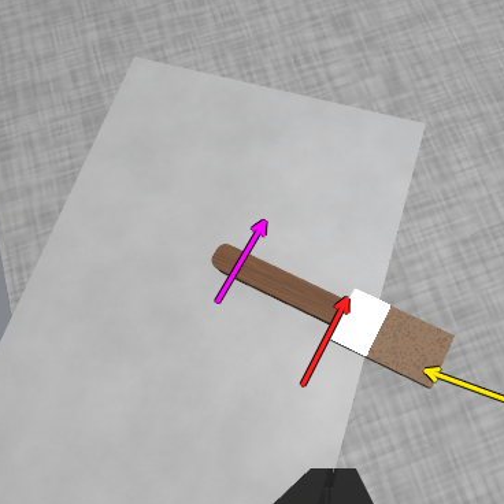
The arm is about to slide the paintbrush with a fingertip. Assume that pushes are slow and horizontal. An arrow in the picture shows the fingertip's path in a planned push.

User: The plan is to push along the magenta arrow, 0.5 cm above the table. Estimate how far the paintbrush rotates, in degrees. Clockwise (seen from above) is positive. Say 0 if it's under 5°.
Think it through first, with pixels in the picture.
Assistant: The push goes from (217, 301) to (263, 222).
In the picture, it goes mostly up.
The center of mass is at (342, 315).
The push's line passes left of the center of mass.
Pushing up, left of the center of mass, turns it clockwise.
Answer: 27
